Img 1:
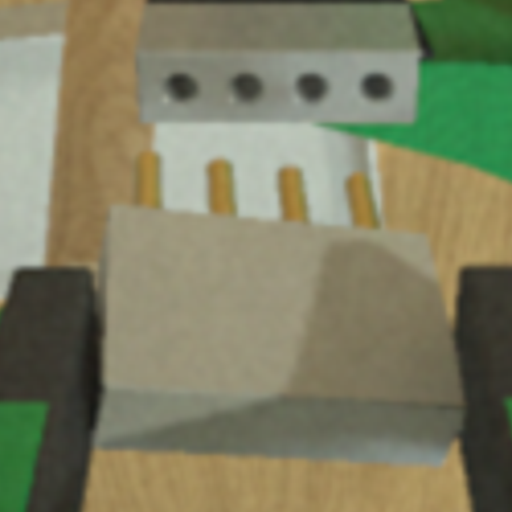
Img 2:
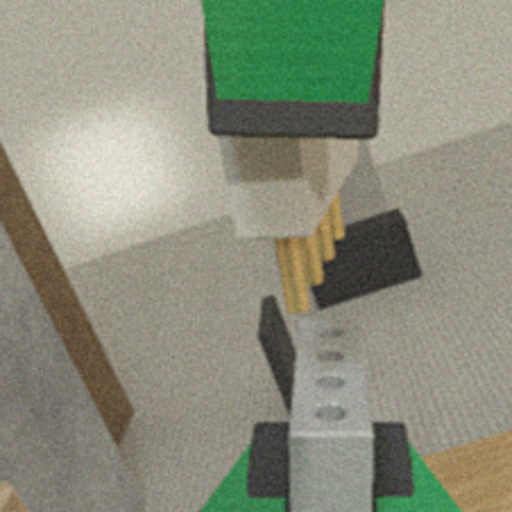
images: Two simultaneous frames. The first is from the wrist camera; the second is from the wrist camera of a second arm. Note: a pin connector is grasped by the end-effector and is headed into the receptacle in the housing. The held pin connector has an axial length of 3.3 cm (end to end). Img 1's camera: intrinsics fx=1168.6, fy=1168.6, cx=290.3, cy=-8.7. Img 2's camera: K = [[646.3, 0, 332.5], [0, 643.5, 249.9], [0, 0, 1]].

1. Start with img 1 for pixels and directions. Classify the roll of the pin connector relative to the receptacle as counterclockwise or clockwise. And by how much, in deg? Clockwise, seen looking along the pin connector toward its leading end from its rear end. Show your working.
Across its leading end, its midline runs from (135, 159) to (368, 183)
Matched to the receptacle, that would run from (134, 179) to (372, 164)
So it's rolled about 12° clockwise
So: 12° clockwise
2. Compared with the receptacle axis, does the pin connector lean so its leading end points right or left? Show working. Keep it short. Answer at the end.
Leading end at (254, 171)
30 mm back along its center line: (279, 400)
If it were straight, that would be at (251, 373)
The difference has a component of 28.7 px right
At about 11.12 px/mm, that's 28.7 / 11.12 = 2.6 mm
Its rear end leans asin(2.6 / 30) = 5° that way, so its leading end points left
So: Left
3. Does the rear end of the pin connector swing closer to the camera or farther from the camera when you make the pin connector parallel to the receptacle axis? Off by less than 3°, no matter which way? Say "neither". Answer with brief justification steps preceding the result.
Leading end at (254, 171)
30 mm back along its center line: (279, 400)
If it were straight, that would be at (251, 373)
The difference has a component of 29.7 px farther from the camera
At about 8.13 px/mm, that's 29.7 / 8.13 = 3.7 mm
Its rear end leans asin(3.7 / 30) = 7° that way, so its leading end points closer to the camera
So: Closer
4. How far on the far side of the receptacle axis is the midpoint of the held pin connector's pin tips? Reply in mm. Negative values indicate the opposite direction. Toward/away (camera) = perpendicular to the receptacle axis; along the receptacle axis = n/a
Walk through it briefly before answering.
Img 1: leading end at (254, 171), receptacle at (277, 89)
Img 2: leading end at (318, 267), receptacle at (330, 366)
Let g be the gap along the axis, d the offset away from img 1's camera, and s the offset to the right in img 1
s ≈ -2.6 mm
In img 1 it looks 9.2 mm out along the axis: 0.53 g + 0.85 d + 0.01 s = 9.2
In img 2 it looks 14.0 mm out along the axis: 0.88 g - 0.47 s = 14.0
Solving: g = 14.5 mm, d = 1.8 mm
So: 1.8
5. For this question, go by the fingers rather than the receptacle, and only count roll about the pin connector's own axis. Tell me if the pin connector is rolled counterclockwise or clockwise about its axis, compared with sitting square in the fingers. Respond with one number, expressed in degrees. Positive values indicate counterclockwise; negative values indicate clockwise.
-13
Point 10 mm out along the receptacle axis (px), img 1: (277, 136)
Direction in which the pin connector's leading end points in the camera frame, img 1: [-0.10, -0.56, 0.82]
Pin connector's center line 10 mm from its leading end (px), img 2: (309, 202)
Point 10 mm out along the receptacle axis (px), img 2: (330, 303)
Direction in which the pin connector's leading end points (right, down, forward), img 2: [0.12, 0.91, 0.39]
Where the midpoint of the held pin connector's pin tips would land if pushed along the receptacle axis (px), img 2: (318, 357)
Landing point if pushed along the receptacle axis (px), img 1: (255, 101)
